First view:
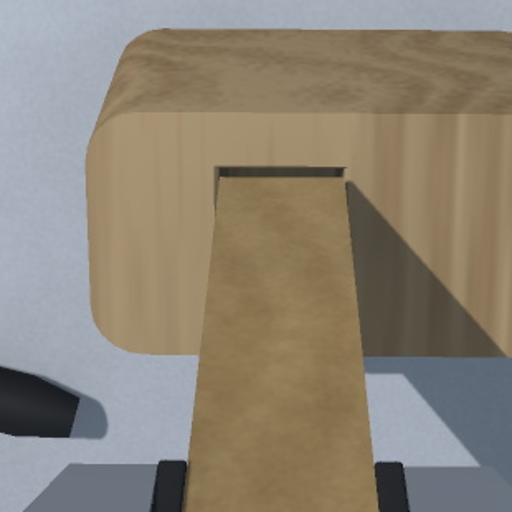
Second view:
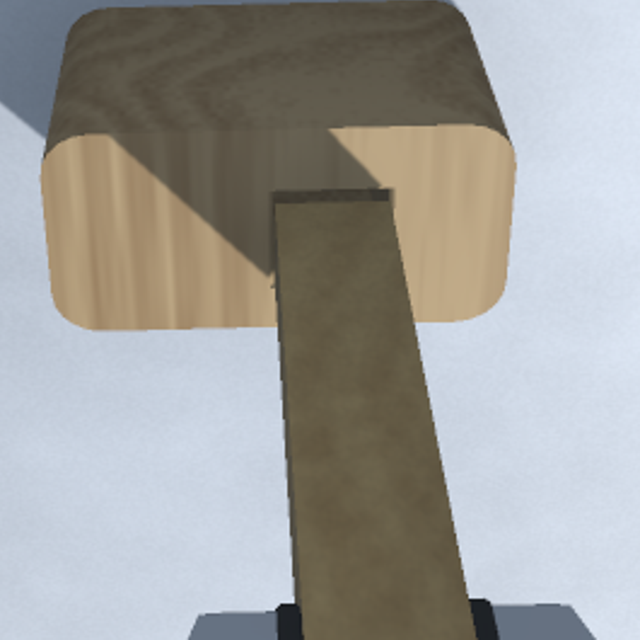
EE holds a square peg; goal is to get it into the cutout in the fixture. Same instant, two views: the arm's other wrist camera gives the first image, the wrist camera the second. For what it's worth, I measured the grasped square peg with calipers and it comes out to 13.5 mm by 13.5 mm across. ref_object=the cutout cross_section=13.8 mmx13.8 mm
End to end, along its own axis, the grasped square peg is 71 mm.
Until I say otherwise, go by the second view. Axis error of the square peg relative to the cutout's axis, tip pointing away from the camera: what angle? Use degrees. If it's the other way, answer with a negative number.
0

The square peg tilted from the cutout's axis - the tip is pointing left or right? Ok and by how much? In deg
0 degrees

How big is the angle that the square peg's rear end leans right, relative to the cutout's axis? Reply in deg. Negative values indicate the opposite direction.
0

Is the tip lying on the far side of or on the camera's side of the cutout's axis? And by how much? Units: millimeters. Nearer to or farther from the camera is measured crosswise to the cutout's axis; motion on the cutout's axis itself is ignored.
0.0 mm
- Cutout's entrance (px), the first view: [281, 227]
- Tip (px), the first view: [281, 233]
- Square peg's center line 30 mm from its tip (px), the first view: [280, 416]
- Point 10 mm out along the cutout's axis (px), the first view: [280, 277]
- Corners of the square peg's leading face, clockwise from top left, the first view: [219, 177], [344, 177], [342, 289], [220, 288]
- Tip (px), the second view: [331, 247]
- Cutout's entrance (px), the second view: [331, 238]
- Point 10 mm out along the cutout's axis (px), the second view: [339, 305]
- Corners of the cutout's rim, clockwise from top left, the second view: [273, 194], [390, 191], [387, 281], [274, 284]
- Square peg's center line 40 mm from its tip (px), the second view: [375, 594]
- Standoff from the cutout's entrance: 1.4 mm
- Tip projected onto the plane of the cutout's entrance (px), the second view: [330, 238]
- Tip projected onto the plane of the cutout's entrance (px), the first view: [281, 227]
